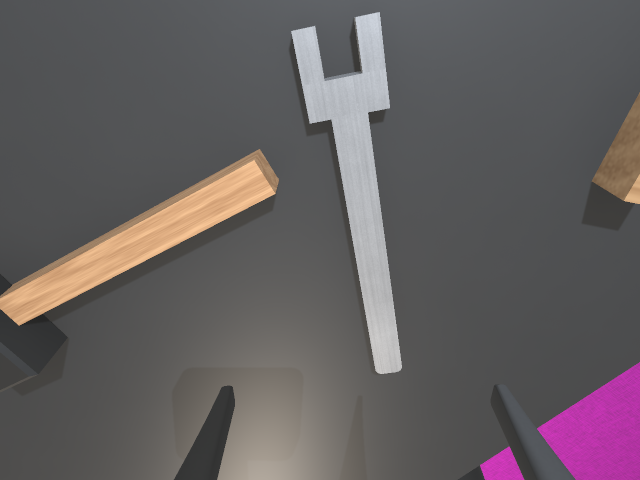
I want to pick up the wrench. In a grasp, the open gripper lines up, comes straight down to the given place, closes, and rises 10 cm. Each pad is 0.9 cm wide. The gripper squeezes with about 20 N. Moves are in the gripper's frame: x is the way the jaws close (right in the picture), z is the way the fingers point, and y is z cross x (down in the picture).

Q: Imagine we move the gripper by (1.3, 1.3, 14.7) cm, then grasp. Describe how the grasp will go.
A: It's held firmly, and lifts cleanly.
